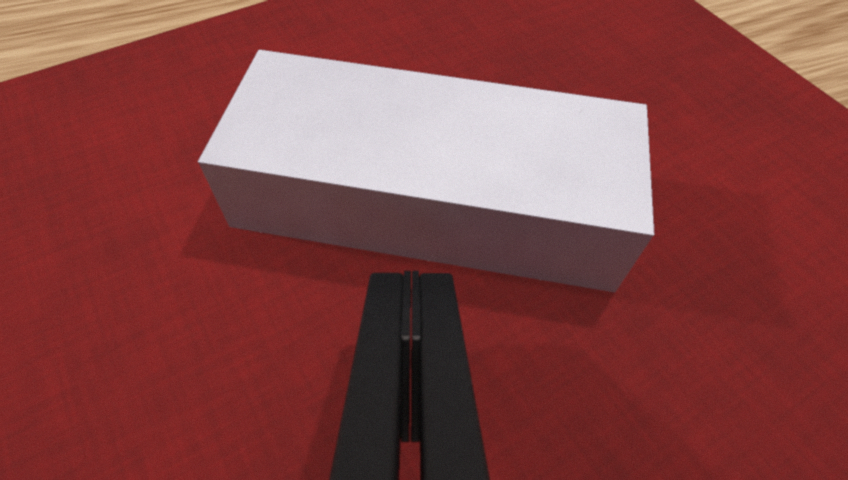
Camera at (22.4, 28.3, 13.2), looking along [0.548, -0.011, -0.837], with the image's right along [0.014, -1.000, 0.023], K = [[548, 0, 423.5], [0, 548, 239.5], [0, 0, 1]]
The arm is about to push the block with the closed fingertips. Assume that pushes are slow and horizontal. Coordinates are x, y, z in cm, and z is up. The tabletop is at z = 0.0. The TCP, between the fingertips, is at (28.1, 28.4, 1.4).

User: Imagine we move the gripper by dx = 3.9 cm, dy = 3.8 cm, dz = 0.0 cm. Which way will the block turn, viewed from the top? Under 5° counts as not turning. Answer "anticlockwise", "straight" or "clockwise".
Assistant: clockwise

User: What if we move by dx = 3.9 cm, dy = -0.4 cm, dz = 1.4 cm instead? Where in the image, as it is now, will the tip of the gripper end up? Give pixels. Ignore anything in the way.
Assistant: (433, 152)
